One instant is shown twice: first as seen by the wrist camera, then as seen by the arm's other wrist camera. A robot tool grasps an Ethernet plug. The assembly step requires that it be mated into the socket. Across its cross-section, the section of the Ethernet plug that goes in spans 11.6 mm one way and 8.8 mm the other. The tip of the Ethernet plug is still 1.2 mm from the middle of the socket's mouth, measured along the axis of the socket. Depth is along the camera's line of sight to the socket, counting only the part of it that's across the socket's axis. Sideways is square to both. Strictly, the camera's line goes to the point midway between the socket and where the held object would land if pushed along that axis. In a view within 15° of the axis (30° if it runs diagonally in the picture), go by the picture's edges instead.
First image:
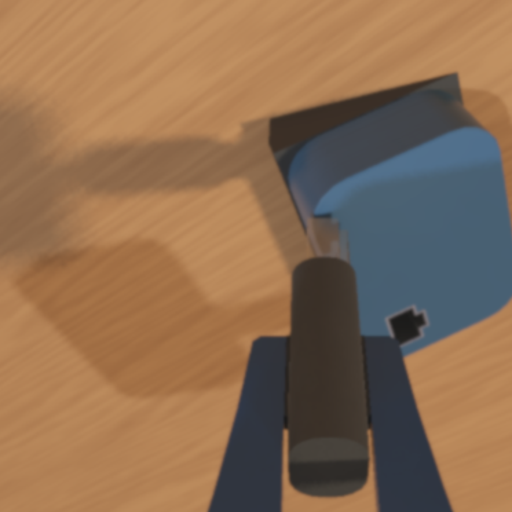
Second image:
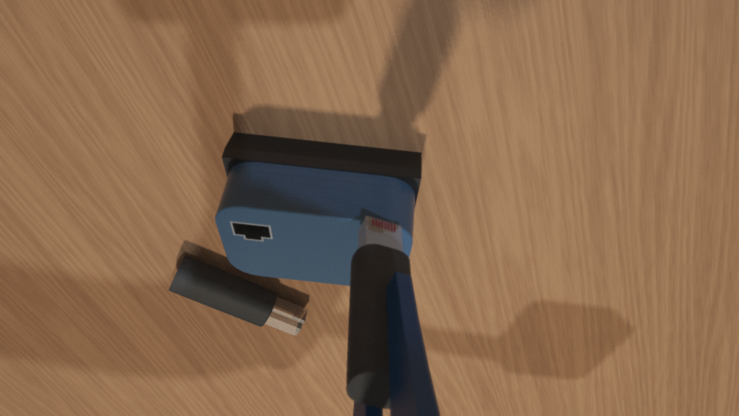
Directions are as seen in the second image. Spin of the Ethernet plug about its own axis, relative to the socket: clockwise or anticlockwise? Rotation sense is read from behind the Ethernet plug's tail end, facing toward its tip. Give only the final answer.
clockwise
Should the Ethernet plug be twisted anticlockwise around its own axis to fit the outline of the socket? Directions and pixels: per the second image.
yes
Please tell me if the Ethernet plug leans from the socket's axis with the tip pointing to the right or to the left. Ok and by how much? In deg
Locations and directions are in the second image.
left, 2°
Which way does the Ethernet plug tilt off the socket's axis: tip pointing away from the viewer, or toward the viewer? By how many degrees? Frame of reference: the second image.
away, 18°
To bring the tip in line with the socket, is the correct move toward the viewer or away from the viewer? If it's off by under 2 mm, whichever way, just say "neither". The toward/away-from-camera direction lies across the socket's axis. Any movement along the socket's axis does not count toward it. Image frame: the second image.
away
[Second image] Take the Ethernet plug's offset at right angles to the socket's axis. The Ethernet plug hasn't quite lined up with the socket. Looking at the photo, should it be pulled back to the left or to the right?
It should be pulled back to the left.
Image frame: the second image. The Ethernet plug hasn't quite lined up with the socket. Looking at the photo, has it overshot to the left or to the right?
It has overshot to the right.
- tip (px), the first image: [322, 237]
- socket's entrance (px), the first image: [404, 327]
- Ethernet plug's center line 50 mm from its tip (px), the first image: [327, 432]
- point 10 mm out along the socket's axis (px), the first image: [421, 355]
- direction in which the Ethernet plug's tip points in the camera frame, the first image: [0.00, -0.61, 0.79]
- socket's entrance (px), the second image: [251, 230]
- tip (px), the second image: [379, 228]
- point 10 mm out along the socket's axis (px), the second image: [244, 256]
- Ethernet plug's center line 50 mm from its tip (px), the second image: [382, 365]
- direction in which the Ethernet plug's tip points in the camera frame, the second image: [0.00, -0.61, 0.79]
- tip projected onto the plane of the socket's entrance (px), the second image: [380, 224]
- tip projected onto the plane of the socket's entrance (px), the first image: [320, 234]
